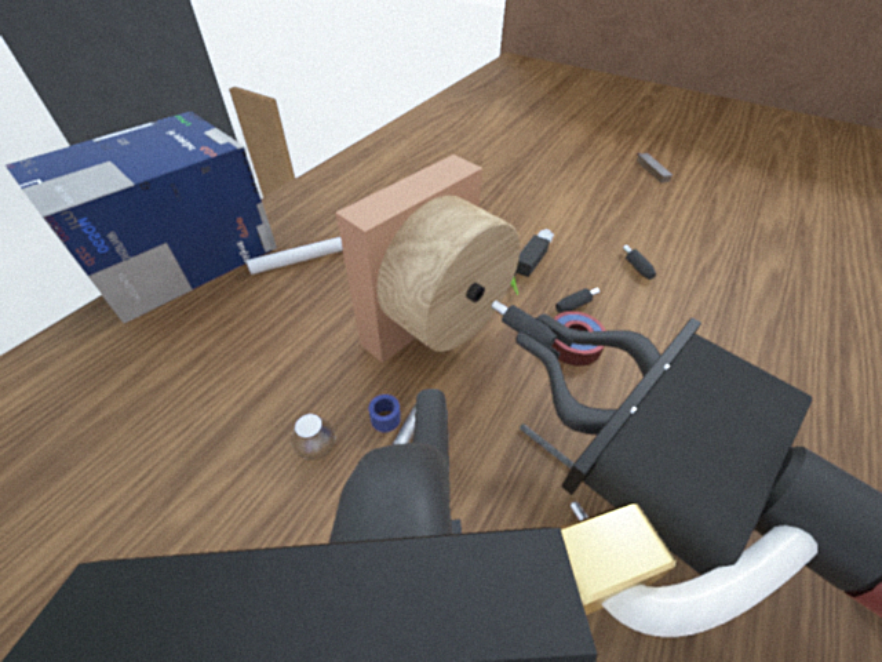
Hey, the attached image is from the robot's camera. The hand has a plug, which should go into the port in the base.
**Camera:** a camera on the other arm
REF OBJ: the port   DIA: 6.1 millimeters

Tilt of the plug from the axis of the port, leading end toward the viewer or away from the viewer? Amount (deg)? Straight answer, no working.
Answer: 0°
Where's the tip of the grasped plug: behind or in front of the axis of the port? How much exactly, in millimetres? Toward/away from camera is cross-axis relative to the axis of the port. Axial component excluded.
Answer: 0.0 mm
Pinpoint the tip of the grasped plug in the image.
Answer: [493, 304]
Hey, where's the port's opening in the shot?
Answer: [478, 294]
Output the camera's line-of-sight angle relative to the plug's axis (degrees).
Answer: 67°
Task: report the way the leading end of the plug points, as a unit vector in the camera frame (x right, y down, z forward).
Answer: [-0.72, -0.53, 0.45]
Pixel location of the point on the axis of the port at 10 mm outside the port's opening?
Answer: [491, 303]
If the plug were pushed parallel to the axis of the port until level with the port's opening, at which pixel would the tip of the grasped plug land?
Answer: [478, 294]
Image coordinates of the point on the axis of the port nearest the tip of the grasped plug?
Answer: [493, 304]
